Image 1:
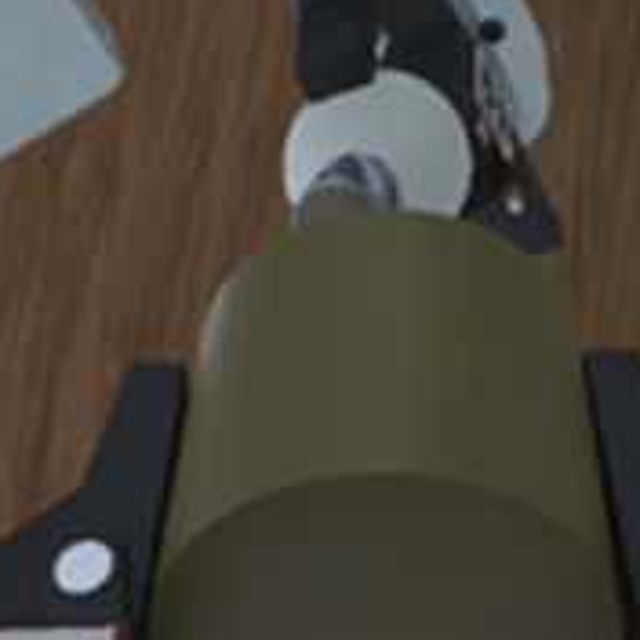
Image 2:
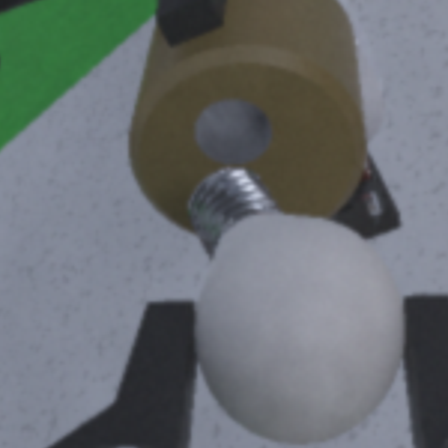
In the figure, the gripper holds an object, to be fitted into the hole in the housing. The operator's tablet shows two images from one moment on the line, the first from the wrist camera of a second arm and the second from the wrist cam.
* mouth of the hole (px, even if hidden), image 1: [341, 344]
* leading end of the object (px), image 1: [337, 227]
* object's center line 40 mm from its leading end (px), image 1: [393, 140]
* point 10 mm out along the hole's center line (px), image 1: [345, 279]
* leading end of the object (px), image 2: [225, 200]
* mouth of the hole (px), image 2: [233, 132]
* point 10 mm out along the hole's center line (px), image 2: [230, 169]
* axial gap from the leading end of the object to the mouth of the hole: 19.4 mm
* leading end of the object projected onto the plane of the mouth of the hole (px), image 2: [232, 124]
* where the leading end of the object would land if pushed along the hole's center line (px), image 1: [328, 347]
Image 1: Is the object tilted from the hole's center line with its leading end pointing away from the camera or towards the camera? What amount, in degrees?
towards, 21°
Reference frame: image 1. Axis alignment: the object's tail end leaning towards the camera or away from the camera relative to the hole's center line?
away
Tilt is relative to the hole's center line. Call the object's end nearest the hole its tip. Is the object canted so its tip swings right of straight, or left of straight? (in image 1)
Left
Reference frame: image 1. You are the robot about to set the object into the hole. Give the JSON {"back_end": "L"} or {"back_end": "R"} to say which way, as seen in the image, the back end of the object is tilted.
{"back_end": "R"}
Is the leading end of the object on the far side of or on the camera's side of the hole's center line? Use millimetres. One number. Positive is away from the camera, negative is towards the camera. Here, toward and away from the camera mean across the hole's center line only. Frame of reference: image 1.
0.6
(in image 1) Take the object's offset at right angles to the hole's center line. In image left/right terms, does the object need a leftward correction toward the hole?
No
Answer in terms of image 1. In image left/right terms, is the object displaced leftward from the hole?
Yes
